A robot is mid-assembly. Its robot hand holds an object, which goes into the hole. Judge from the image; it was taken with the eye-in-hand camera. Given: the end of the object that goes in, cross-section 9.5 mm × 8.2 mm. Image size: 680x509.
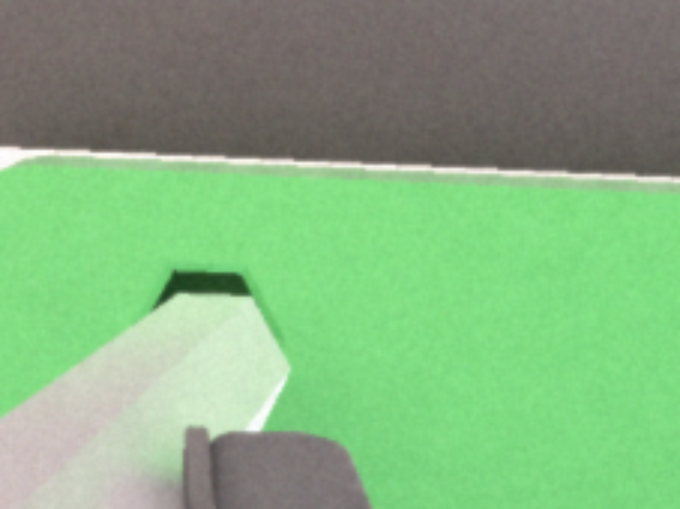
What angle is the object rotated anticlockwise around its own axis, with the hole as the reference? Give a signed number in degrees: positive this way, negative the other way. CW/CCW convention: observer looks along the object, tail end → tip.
2
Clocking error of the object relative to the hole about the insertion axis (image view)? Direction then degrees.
CCW 2 deg
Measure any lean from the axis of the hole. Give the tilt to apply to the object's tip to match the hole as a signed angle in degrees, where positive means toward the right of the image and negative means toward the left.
-10°
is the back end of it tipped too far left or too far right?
left
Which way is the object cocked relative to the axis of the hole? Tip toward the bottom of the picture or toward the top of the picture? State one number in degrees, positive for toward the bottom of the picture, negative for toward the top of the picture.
0
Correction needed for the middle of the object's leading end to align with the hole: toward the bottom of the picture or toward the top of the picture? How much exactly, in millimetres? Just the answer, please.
down, 1.1 mm
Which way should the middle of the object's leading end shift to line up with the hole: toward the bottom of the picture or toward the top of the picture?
down
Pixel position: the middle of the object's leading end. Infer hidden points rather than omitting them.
[218, 363]
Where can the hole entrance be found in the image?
[206, 337]
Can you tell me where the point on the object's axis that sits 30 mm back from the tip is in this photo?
[111, 472]
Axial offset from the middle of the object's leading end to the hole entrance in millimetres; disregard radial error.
Can't tell exactly from nearly end-on: probably 8 to 23 mm. A side view would help.
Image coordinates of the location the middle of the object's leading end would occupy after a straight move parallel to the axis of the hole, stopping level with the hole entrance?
[216, 321]
